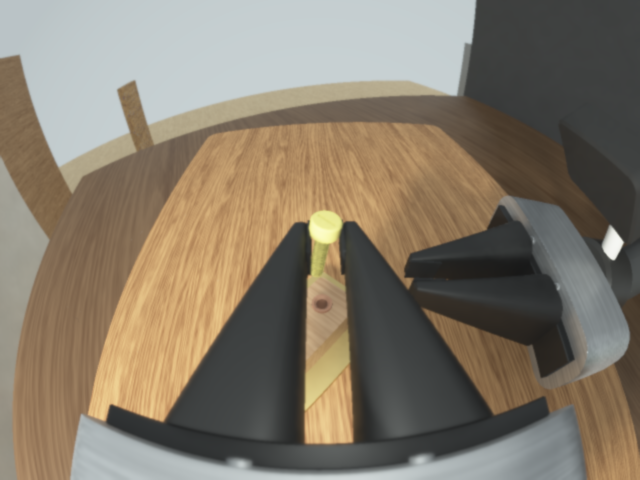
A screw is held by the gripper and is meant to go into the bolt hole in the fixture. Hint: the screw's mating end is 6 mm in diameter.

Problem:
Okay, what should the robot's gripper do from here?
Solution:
Swing the screw's top 9.0° to the left, pivoting on its tip. Shift the screw 2.3 mm to the right and 7.7 mm further from the camera. Then push it straight in.
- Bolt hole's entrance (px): (321, 302)
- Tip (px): (316, 272)
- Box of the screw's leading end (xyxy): [309, 266, 322, 277]
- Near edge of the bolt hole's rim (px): (322, 307)
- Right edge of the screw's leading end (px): (322, 272)
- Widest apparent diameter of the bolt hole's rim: 12 px
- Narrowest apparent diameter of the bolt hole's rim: 10 px
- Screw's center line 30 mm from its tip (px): (326, 220)
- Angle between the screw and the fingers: 88.8°
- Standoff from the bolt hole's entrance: 38.5 mm
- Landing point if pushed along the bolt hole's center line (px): (318, 314)
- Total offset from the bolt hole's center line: 8.0 mm
